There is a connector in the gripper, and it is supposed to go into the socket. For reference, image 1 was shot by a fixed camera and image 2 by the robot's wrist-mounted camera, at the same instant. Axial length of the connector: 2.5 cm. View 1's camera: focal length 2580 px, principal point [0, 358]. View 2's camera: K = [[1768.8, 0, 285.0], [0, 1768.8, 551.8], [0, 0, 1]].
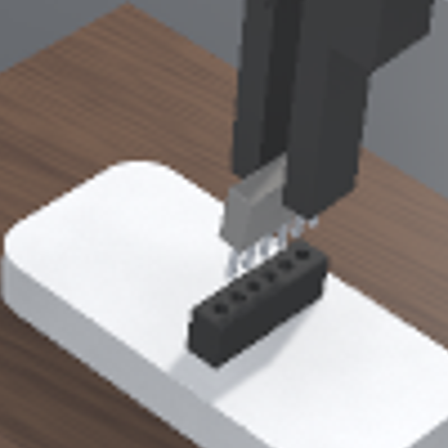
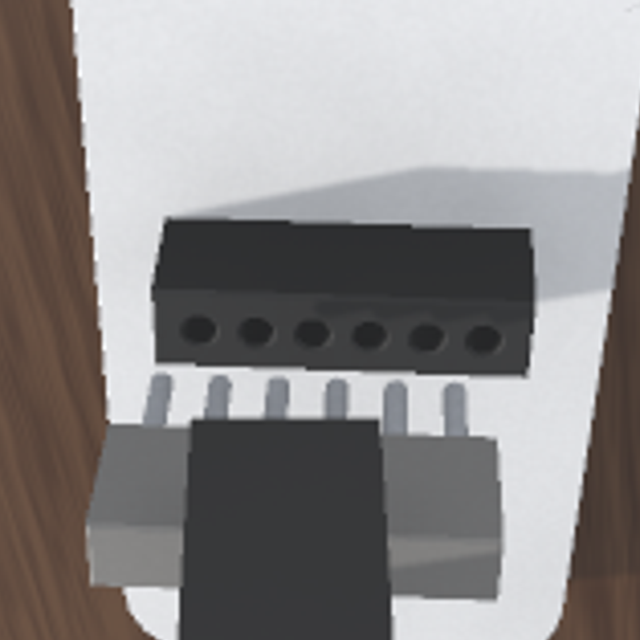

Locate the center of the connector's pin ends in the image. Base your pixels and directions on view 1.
[271, 249]

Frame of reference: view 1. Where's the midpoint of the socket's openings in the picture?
[261, 280]

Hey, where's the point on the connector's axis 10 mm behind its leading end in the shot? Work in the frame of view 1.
[280, 214]

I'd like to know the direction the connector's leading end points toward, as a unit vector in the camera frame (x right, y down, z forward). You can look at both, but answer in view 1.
[-0.10, 0.68, 0.73]

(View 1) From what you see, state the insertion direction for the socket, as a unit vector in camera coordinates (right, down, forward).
[-0.05, 0.73, 0.69]

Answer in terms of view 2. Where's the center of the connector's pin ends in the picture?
[307, 386]

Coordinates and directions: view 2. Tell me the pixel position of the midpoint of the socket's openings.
[341, 336]

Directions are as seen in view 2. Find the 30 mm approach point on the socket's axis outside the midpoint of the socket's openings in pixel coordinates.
[327, 571]

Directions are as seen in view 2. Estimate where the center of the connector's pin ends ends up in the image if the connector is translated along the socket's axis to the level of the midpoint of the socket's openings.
[311, 341]

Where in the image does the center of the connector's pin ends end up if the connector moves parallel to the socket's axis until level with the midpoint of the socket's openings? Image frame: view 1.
[267, 273]

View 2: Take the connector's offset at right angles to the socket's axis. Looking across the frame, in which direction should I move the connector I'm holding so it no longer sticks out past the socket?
To the right.

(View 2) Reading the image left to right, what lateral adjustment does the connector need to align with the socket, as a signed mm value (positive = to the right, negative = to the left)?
+2.7 mm

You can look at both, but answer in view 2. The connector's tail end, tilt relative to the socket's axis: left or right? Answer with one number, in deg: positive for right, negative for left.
0.1

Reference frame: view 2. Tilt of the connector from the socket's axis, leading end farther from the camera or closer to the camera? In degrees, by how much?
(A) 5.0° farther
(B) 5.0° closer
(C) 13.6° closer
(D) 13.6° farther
A

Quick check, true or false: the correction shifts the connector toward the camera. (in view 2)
True

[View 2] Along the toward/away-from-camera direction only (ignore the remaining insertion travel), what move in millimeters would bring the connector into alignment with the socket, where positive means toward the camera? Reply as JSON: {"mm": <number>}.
{"mm": 0.8}

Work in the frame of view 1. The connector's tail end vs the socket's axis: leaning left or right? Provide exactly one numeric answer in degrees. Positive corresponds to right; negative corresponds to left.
3.9

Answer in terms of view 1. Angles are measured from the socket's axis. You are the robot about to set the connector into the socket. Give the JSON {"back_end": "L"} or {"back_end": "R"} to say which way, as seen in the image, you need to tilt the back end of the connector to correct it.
{"back_end": "L"}
